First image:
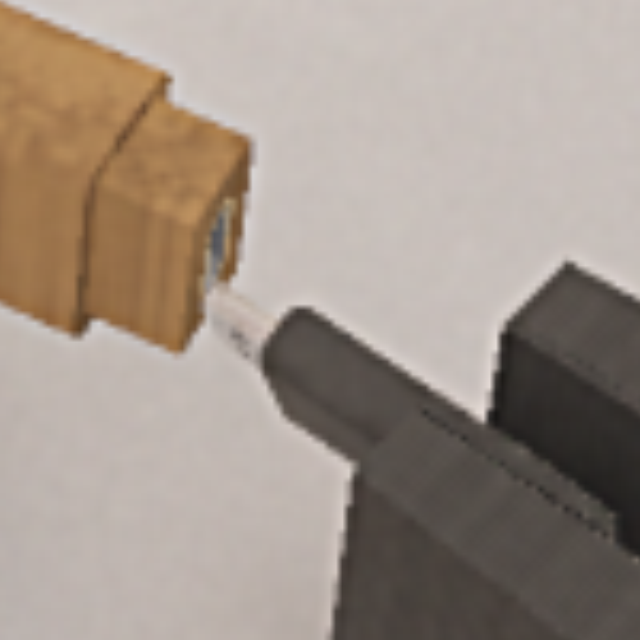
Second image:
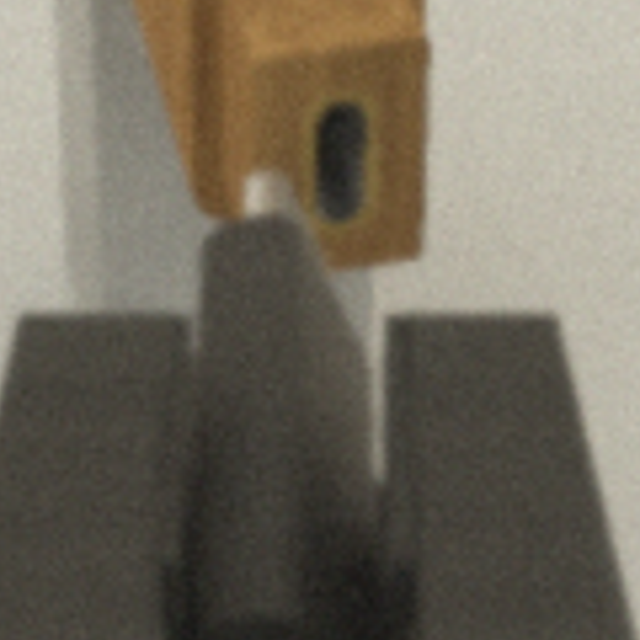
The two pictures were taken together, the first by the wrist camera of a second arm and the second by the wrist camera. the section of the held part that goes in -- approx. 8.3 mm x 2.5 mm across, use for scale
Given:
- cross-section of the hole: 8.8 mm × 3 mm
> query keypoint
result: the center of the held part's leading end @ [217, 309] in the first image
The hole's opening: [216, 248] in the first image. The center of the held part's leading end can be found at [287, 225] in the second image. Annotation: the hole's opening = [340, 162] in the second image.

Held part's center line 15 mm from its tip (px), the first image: [377, 417]
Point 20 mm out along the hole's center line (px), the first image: [459, 356]
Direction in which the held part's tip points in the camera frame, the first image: [-0.74, -0.46, 0.49]
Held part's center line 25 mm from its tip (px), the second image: [287, 553]
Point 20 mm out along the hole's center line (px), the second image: [434, 407]
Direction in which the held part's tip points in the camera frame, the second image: [0.00, -0.45, 0.89]
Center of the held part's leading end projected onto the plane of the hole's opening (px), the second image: [279, 202]
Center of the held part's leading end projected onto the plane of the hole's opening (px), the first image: [193, 298]
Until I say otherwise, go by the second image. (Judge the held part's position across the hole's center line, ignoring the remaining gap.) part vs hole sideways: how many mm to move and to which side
4.0 mm, right
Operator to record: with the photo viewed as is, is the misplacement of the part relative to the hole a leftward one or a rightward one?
Leftward
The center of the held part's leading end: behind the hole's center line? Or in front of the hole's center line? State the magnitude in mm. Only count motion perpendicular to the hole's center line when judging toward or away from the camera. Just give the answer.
Behind, 1.2 mm
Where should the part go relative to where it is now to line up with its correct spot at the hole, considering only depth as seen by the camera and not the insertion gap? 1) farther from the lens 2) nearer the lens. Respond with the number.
2
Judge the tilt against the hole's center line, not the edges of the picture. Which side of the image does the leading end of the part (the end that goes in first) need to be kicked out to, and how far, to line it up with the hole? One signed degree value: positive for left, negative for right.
12°
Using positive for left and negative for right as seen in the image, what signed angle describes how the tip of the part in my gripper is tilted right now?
-12°
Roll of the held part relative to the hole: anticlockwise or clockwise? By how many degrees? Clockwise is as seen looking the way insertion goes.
Anticlockwise, 22°
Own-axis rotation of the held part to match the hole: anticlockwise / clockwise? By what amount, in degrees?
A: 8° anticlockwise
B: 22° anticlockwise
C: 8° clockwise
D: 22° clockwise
D
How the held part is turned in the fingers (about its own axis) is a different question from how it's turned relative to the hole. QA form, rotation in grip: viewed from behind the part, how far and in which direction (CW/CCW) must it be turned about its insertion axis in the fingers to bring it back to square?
22° CW
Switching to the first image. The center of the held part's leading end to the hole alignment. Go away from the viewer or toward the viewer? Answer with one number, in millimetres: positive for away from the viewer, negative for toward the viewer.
0.4
